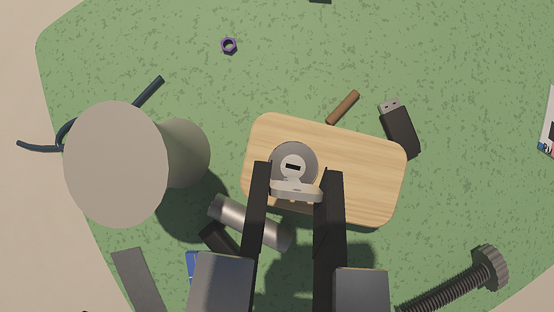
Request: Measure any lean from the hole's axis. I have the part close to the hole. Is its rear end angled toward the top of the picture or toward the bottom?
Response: Bottom

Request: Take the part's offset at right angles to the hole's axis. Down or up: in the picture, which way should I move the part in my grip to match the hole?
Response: up

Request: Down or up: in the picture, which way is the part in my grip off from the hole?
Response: down

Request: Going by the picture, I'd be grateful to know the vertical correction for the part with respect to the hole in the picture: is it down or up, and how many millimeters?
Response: Up, 2.8 mm

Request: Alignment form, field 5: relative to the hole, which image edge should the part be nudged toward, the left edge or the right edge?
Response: Right edge

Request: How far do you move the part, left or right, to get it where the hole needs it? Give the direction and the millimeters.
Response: 2.3 mm right

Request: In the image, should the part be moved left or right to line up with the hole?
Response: Right

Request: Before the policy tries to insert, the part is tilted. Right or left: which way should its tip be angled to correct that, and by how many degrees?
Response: Right, 3 degrees

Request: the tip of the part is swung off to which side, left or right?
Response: left

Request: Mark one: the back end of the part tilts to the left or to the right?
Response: right
